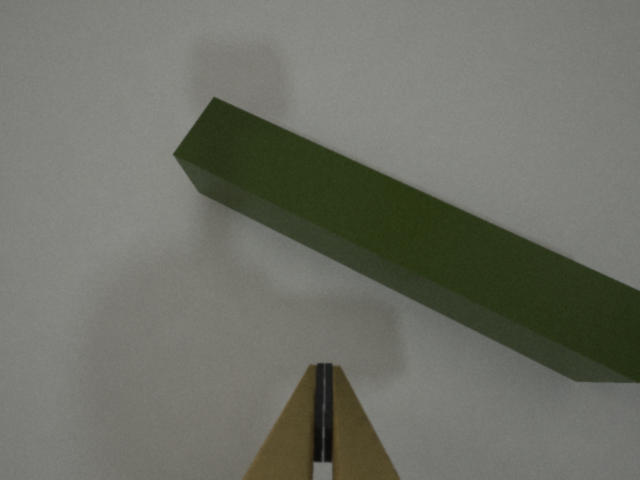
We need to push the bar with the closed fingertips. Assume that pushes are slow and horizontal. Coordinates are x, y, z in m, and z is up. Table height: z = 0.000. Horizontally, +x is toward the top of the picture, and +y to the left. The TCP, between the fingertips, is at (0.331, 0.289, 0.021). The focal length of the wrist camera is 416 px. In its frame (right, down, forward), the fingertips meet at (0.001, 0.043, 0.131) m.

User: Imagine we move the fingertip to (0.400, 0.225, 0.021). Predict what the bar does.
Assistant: It slides, and turns counterclockwise by about 35° (seen from above).

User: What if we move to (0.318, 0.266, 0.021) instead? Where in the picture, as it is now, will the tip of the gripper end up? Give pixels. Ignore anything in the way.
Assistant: (399, 422)

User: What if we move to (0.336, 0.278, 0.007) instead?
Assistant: (356, 361)
